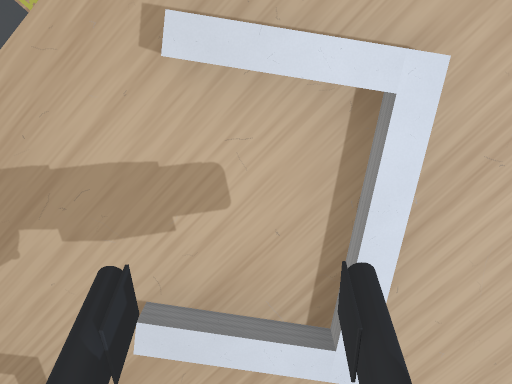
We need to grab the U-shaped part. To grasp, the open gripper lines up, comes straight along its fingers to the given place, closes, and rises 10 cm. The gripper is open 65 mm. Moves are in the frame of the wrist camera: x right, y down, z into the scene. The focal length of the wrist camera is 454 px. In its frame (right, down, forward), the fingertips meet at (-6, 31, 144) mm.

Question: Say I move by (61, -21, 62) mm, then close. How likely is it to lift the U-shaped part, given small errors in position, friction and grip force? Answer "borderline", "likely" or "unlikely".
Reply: likely

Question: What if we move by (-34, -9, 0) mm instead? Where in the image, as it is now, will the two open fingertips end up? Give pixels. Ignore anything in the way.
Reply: (26, 262) and (230, 259)

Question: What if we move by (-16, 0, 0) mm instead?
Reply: (83, 289) and (287, 287)
